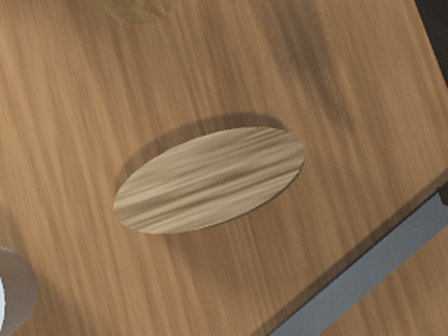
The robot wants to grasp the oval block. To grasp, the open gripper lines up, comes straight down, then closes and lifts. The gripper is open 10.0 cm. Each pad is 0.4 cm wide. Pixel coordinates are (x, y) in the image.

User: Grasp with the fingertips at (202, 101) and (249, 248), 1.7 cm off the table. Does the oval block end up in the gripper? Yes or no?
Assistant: Yes
